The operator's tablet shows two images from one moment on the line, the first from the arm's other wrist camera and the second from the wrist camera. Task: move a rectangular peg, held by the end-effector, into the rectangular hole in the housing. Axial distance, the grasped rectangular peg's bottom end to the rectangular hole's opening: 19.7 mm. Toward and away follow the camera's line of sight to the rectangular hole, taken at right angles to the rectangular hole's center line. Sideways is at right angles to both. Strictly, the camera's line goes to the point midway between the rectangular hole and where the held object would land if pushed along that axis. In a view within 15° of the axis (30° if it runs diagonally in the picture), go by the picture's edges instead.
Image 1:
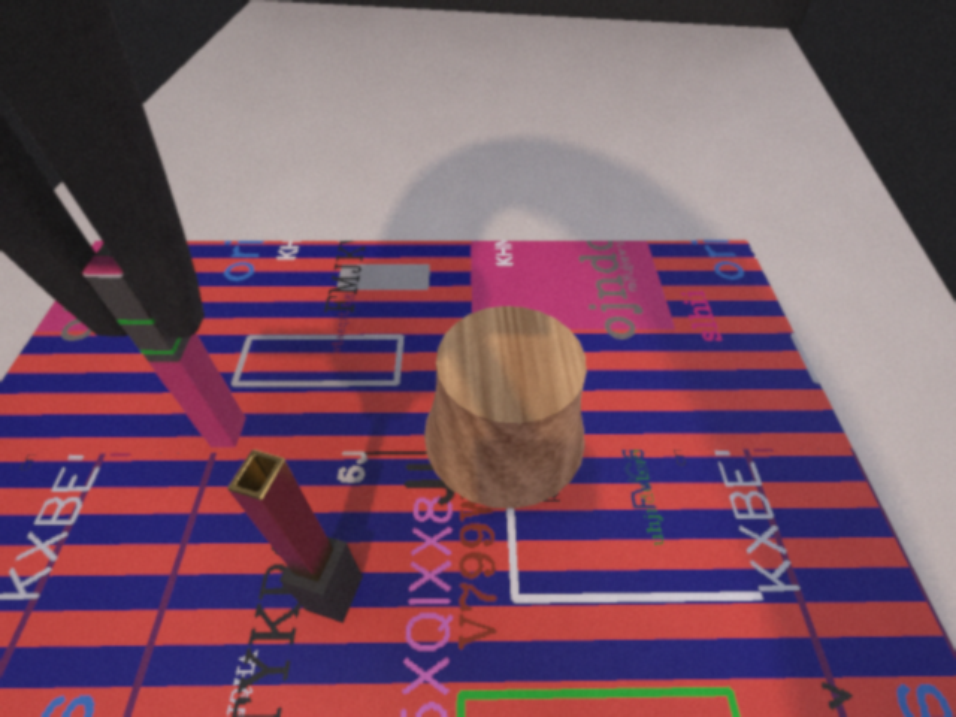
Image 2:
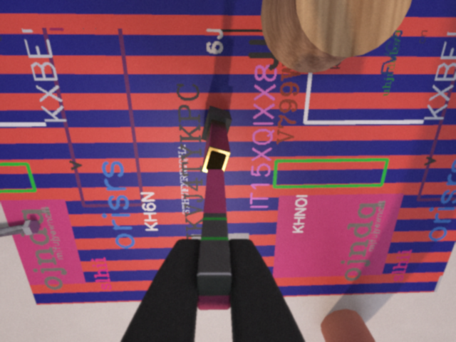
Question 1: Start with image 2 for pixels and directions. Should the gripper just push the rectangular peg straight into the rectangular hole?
Not yet. Turn the rectangular peg 16° clockwise, as seen from its tail end. Then slide it straight in.
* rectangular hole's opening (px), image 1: (255, 473)
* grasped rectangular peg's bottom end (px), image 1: (228, 432)
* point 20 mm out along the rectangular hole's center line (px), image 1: (228, 431)
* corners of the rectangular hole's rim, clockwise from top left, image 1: (253, 454), (276, 461), (258, 492), (234, 485)
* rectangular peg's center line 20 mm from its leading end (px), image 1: (193, 379)
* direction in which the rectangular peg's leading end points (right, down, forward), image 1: [-0.01, 0.63, 0.78]
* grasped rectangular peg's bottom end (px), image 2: (215, 179)
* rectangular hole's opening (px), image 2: (216, 162)
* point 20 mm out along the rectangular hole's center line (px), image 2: (215, 180)
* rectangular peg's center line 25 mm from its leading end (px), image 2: (215, 215)
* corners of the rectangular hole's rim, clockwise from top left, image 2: (211, 150), (226, 154), (220, 173), (205, 169)
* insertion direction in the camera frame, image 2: [-0.04, -0.36, 0.93]
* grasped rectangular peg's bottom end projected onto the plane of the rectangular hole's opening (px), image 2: (215, 161)
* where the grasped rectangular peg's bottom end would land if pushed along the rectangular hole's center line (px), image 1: (255, 472)
